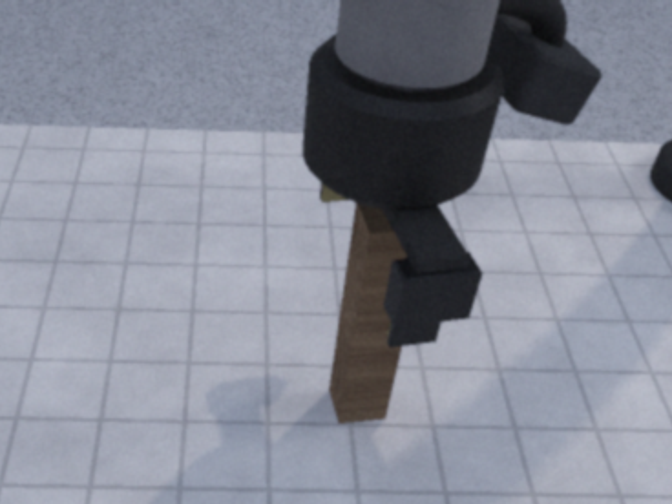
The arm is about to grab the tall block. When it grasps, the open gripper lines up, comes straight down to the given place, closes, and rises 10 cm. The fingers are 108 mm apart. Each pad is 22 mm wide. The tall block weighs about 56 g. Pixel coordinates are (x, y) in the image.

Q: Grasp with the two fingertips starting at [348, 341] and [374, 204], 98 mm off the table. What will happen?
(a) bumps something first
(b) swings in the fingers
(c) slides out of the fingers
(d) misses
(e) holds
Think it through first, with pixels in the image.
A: Way in: clear.
The fingers overlap it by 30 mm from their tips.
Width at the pads: 31 mm
Once gripped, the pads press on it about 5° from head-on.
Weight: about 56 g
Center of mass: [372, 320], 9 mm horizontally from the middle of where it's gripped
The pads can hold that.
Answer: e
